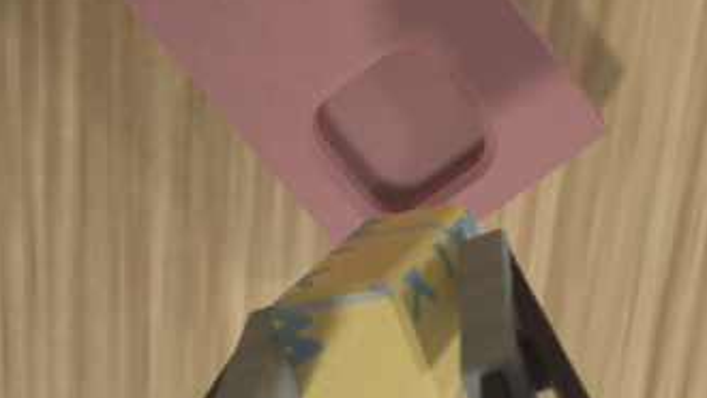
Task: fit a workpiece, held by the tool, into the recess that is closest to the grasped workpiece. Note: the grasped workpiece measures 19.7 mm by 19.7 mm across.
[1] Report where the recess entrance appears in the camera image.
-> (398, 137)
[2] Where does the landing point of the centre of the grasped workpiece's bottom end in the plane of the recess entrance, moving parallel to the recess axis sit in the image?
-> (439, 184)
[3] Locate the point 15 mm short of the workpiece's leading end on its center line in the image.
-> (388, 319)
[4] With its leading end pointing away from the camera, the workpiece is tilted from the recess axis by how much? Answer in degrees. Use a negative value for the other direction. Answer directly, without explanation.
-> -5
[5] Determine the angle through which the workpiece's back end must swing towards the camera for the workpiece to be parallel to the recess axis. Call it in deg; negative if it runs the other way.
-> +5
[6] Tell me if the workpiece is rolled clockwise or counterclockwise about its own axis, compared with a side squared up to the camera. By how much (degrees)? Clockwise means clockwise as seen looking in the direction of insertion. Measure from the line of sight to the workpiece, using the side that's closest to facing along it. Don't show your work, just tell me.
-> 32° clockwise
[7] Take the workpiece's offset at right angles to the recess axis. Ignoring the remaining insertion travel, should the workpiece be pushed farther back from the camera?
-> No.
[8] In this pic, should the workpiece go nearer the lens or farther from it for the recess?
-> Nearer
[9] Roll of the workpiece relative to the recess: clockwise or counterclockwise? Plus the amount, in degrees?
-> 17° clockwise
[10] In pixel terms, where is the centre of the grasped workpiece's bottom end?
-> (433, 270)
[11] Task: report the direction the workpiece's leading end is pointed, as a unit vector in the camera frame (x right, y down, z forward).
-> [0.37, -0.32, 0.87]
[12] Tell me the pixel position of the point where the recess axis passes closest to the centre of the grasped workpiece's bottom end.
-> (383, 215)
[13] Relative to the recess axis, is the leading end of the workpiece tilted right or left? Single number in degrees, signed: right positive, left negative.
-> +21
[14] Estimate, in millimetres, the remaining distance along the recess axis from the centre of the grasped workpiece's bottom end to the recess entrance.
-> 34.7 mm
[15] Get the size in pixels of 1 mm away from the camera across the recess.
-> 5.4
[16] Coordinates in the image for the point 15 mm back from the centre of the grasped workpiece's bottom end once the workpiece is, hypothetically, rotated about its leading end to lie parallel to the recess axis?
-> (429, 320)
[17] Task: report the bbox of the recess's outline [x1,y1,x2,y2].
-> [296, 38, 500, 230]
